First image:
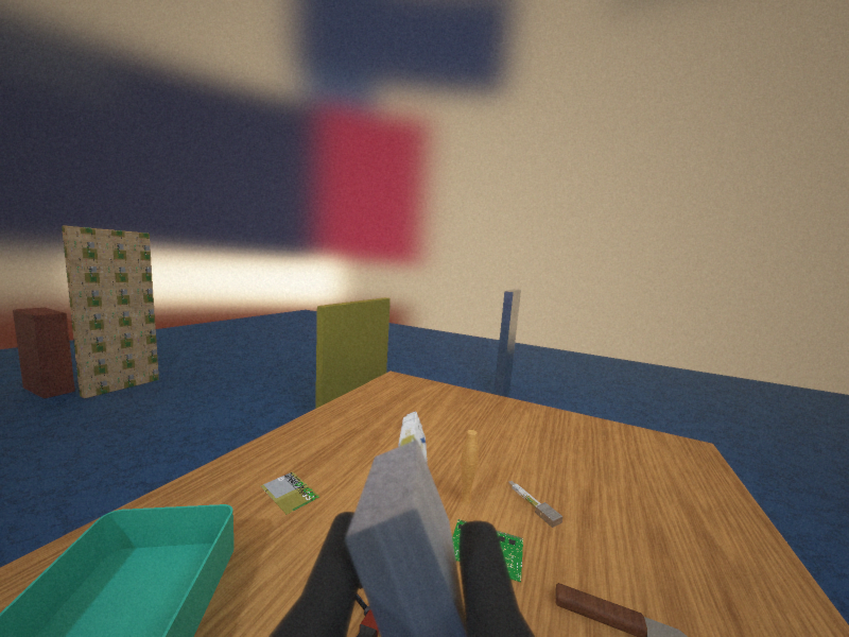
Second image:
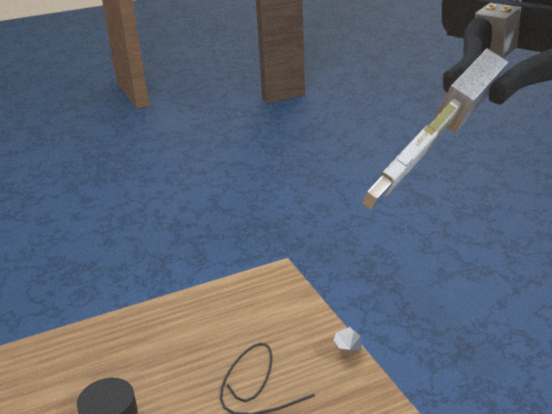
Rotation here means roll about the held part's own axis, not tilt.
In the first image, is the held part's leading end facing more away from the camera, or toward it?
away
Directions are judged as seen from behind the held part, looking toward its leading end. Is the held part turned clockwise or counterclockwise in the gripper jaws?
counterclockwise
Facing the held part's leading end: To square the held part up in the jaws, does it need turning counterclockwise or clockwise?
counterclockwise
